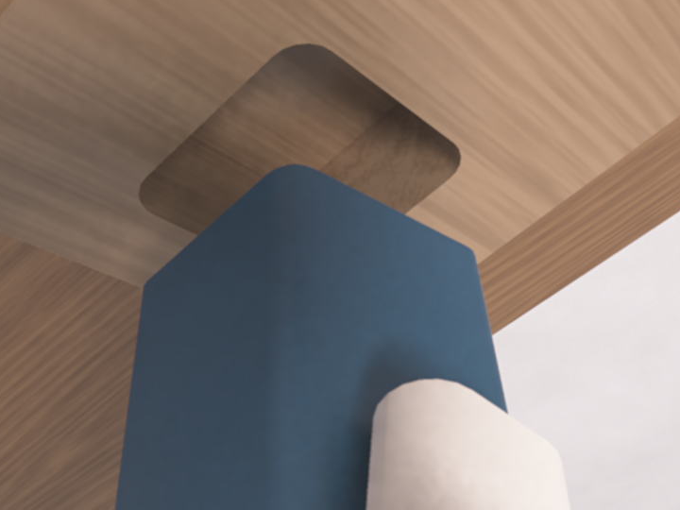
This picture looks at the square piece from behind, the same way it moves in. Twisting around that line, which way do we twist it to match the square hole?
Clockwise.
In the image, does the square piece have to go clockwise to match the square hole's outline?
Yes.
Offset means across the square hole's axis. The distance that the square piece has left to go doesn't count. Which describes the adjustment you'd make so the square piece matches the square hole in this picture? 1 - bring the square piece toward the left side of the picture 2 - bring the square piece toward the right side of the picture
2
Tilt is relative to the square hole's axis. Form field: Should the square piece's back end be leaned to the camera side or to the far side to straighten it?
The back end should be leaned 4° to the camera side.
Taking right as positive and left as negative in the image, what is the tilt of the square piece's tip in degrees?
7°
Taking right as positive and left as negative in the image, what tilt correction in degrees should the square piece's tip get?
-7°
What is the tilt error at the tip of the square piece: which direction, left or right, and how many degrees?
Right, 7°
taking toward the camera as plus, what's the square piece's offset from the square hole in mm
-1 mm
